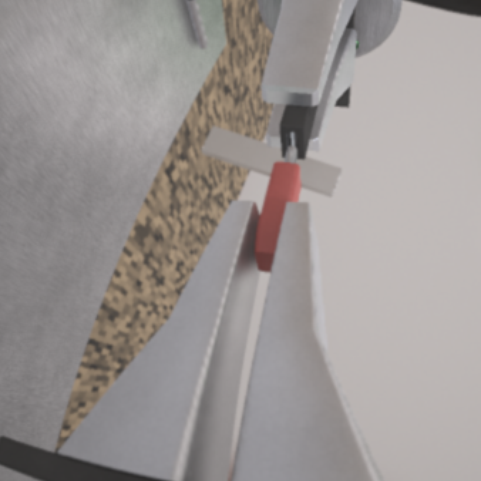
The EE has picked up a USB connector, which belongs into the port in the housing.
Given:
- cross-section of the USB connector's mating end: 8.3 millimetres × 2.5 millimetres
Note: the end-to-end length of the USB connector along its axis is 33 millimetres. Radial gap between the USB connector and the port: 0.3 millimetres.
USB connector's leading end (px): [292, 155]
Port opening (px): [292, 143]
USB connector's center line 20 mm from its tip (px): [278, 216]
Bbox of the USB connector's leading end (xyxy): [287, 145, 297, 166]
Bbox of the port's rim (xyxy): [286, 131, 298, 155]
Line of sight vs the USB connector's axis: 49°
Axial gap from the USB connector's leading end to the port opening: 3 mm
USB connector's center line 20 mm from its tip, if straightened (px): [278, 214]
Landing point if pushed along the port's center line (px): [294, 148]
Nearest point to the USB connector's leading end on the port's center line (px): [290, 151]
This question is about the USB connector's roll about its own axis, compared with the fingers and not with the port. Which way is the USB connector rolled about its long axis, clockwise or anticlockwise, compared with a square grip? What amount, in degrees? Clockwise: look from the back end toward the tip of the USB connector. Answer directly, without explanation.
Clockwise, 8°
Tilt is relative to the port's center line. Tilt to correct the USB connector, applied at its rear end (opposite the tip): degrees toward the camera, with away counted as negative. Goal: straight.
2°
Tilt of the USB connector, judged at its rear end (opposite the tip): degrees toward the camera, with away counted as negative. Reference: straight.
-2°
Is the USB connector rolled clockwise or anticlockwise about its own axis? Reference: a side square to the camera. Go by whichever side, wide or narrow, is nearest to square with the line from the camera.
Anticlockwise
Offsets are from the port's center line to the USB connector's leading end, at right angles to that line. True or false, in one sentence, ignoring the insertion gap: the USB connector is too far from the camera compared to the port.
True, it is too far from the camera.
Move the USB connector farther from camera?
No
